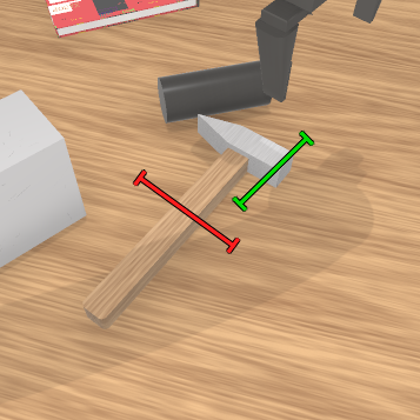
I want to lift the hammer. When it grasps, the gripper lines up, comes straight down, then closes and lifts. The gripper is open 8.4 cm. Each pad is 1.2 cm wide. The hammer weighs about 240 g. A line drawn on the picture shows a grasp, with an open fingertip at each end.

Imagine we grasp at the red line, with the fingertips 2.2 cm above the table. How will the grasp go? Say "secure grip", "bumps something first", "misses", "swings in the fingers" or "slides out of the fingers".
misses
